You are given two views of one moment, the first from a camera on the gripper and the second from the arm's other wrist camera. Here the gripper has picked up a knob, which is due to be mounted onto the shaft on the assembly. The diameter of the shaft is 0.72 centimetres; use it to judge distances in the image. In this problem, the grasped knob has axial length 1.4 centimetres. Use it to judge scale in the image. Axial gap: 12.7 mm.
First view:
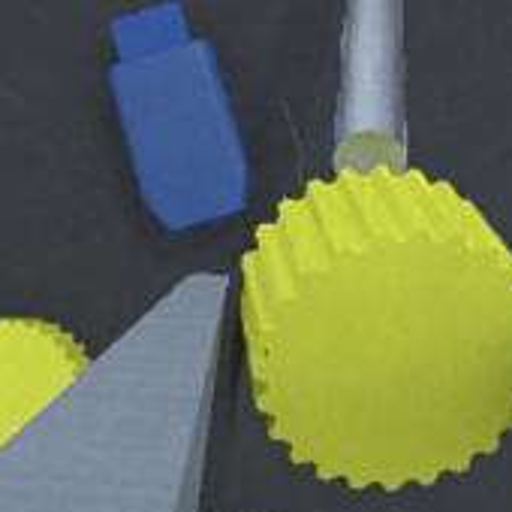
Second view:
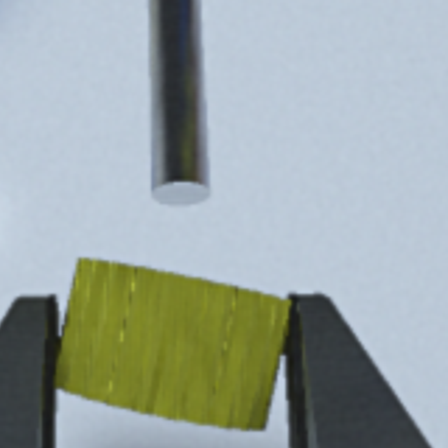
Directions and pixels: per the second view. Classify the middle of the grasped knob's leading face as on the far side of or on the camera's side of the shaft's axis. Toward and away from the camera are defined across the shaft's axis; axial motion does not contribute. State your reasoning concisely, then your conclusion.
The second view: leading end at [185, 281], shaft at [181, 194]
The first view: leading end at [369, 289], shaft at [369, 161]
Let g be the gap along the axis, d the offset away from the second view's camera, and s the offset to the right in the second view
s ≈ 0.2 mm
In the second view it looks 9.6 mm out along the axis: 0.92 g + 0.4 d = 9.6
In the first view it looks 11.7 mm out along the axis: 0.59 g - 0.8 d + 0.08 s = 11.7
Solving: g = 12.7 mm, d = -5.2 mm
Final answer: Camera's side
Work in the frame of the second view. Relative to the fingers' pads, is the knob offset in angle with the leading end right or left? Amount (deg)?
Right, 12°
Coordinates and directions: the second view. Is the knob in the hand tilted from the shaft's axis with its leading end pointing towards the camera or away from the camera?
Towards
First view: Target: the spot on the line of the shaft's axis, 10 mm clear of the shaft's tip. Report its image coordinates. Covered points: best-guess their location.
[368, 226]
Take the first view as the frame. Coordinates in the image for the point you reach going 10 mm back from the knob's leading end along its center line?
[394, 342]
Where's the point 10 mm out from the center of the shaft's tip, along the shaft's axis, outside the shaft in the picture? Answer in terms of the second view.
[183, 273]
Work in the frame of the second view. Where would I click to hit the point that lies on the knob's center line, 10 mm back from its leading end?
[165, 369]
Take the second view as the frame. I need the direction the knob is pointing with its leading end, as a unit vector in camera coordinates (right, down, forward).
[0.22, -0.94, 0.25]
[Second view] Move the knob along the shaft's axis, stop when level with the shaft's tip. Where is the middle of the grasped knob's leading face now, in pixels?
[182, 176]
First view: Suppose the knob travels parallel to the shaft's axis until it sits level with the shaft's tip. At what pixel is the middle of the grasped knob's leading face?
[371, 203]
